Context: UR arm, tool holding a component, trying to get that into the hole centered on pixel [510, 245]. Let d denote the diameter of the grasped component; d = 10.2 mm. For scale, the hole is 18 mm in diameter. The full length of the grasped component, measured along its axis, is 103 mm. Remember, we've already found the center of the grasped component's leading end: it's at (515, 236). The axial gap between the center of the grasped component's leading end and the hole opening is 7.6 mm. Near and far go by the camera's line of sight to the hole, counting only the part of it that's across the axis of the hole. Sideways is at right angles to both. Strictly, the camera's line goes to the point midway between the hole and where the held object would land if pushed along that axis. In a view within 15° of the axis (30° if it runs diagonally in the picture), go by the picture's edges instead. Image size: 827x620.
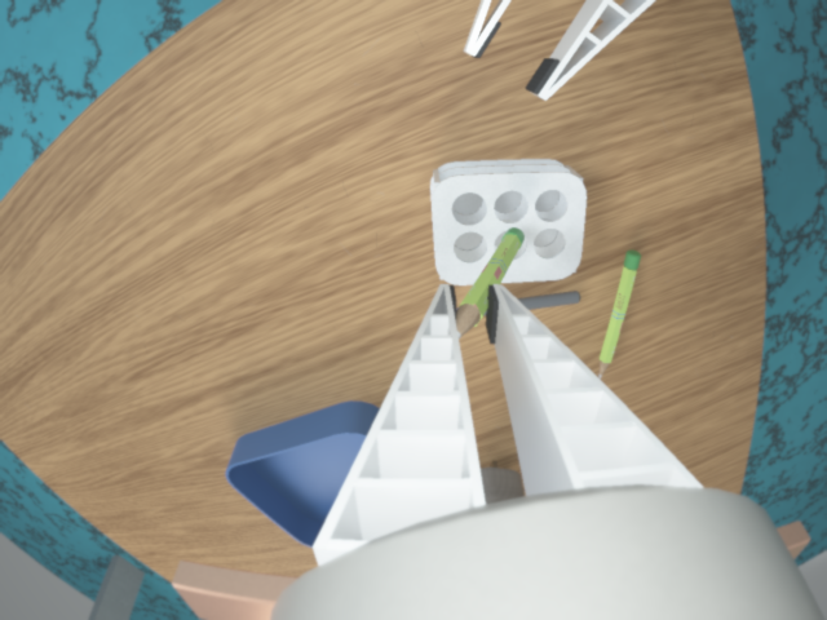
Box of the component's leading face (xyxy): [507, 228, 523, 243]
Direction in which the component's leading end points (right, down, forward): [0.37, -0.46, 0.81]
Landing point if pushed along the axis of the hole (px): (512, 230)
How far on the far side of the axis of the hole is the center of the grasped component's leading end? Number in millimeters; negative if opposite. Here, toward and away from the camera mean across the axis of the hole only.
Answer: -7.5
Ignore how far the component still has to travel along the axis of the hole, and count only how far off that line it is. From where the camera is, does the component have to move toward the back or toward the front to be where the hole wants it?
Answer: back
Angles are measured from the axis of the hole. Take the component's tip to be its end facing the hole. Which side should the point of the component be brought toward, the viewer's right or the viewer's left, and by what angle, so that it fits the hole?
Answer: The viewer's left, 18°
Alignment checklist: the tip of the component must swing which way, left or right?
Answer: left
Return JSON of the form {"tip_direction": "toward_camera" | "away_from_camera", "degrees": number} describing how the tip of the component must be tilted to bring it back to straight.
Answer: {"tip_direction": "toward_camera", "degrees": 13}
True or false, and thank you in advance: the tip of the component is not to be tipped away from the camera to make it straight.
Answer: True
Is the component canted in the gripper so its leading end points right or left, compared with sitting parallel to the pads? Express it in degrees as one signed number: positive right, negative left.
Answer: +22
